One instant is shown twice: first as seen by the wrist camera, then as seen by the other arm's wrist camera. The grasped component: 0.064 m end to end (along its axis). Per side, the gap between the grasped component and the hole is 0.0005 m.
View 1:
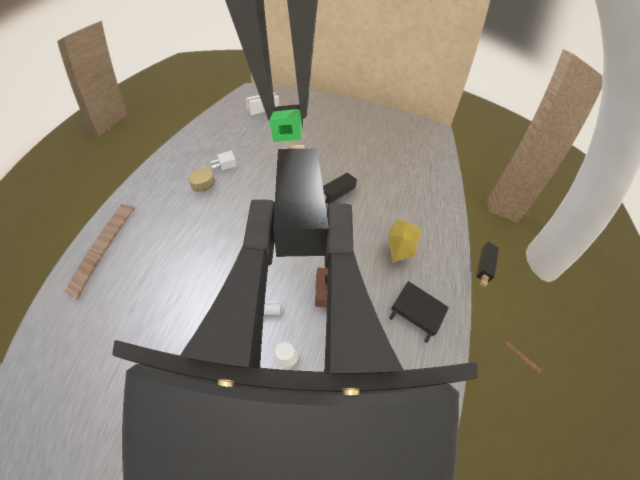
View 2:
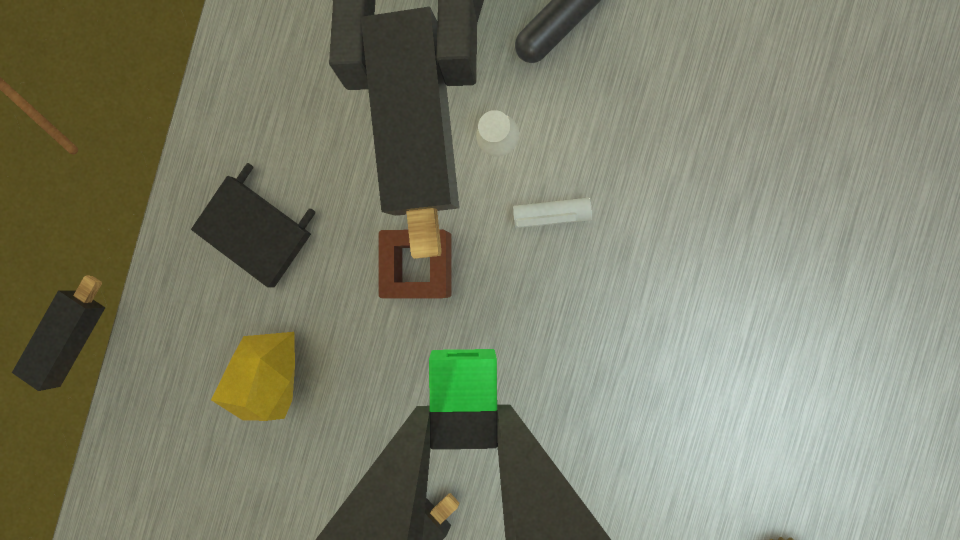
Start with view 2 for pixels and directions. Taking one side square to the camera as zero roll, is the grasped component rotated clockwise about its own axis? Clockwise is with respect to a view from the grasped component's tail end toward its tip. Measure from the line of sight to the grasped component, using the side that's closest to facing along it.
Yes

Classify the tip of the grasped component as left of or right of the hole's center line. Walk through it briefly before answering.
Tip at (426, 257), hole at (462, 354)
Gap along the axis ≈ 26.9 mm
Pushed straight in, it lands at (428, 355)
Its miss has a component of 34.4 px left
Scale that way ≈ 3.65 px/mm
Offset = 34.4 / 3.65 = 9.4 mm
Answer: Left

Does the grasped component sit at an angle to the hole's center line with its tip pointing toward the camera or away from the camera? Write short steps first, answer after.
Tip at (426, 257)
50 mm back along its center line: (407, 73)
If it were straight, that would be at (423, 71)
The difference has a component of 2.0 px away from the camera
At about 0.96 px/mm, that's 2.0 / 0.96 = 2.1 mm
Its tail end leans asin(2.1 / 50) = 2° that way, so its tip points toward the camera
Answer: Toward

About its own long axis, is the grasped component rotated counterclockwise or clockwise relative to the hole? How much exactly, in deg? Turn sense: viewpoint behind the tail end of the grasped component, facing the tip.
Clockwise, 7°

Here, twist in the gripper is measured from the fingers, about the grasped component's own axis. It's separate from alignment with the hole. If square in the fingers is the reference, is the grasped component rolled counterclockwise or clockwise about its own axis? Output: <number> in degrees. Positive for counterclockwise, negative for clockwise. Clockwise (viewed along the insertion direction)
0

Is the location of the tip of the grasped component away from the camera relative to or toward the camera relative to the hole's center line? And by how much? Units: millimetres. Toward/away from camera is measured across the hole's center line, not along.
Toward, 0.3 mm

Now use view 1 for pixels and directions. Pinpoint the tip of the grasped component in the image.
(296, 148)

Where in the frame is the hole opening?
(285, 129)

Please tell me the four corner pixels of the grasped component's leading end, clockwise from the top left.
(290, 144), (303, 144), (302, 152), (290, 152)

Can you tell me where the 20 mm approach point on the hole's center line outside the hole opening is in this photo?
(281, 145)

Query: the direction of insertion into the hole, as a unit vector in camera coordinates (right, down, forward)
[0.04, -0.75, 0.66]

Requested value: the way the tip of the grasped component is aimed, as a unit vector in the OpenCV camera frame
[-0.06, -0.77, 0.64]

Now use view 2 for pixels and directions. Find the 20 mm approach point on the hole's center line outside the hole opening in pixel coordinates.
(461, 281)

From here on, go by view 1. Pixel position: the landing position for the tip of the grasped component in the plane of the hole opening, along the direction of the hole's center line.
(300, 127)

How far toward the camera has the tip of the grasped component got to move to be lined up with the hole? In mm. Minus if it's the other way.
-3.6

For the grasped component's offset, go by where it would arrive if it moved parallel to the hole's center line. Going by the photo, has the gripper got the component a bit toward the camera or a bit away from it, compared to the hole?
A bit toward the camera, 3.6 mm.

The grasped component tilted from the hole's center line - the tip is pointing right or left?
Left
